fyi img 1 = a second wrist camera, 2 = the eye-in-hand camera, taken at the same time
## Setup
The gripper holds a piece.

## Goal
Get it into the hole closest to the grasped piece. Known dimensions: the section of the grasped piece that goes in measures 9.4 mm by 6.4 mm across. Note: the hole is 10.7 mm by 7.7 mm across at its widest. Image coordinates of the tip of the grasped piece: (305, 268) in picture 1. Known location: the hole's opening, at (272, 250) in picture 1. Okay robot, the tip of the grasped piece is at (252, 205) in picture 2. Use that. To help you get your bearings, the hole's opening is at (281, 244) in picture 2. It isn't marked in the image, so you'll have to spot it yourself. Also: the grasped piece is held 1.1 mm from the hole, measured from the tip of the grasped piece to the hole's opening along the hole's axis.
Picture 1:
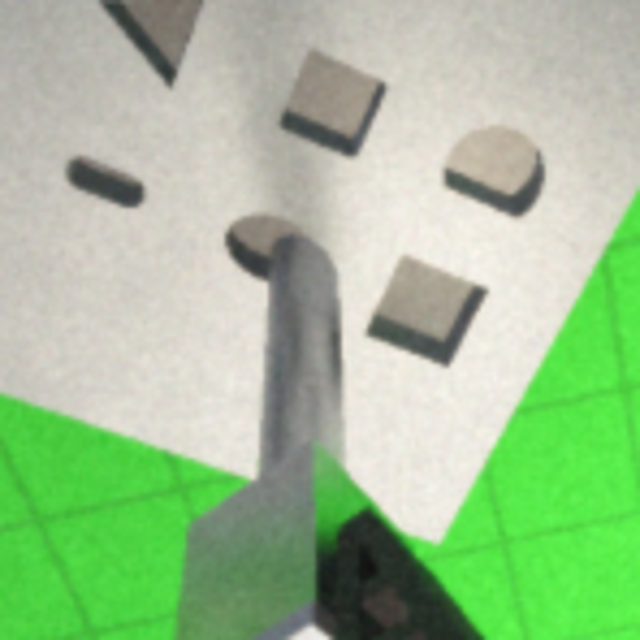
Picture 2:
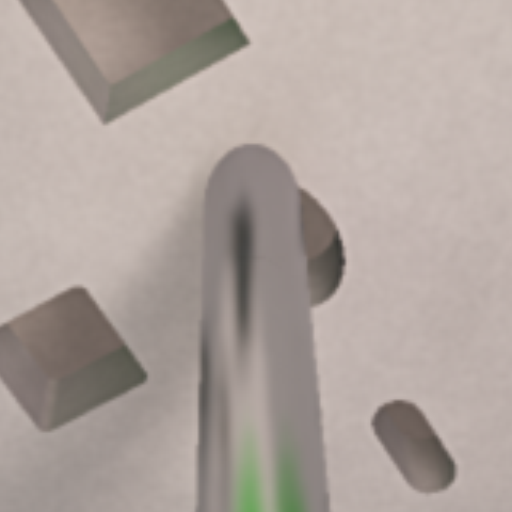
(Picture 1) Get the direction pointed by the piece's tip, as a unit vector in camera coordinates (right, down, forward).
[-0.09, -0.61, 0.79]

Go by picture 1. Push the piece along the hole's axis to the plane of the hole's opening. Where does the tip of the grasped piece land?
(305, 263)

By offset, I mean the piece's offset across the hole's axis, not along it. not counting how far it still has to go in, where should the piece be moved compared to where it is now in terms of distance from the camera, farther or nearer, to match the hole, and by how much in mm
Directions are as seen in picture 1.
nearer, 1.4 mm

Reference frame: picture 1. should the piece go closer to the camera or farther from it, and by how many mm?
closer to the camera, 1.4 mm

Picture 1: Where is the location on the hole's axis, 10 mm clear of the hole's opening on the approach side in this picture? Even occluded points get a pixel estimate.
(270, 289)

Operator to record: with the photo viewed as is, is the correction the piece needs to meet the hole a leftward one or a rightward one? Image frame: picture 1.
Leftward

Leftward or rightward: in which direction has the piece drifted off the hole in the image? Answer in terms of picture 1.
Rightward

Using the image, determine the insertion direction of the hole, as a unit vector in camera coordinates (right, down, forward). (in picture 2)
[-0.02, -0.41, 0.91]

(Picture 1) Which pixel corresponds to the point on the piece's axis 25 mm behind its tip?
(304, 376)

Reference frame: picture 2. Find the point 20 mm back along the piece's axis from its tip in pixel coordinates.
(258, 366)

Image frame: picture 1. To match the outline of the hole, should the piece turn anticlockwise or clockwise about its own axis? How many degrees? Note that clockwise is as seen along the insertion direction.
Anticlockwise, 29 degrees

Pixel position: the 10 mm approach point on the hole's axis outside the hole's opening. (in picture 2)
(286, 319)

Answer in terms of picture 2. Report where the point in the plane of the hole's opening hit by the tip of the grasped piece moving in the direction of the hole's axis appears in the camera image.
(252, 198)

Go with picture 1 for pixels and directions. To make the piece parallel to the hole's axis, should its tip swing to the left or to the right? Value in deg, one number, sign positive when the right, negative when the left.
0
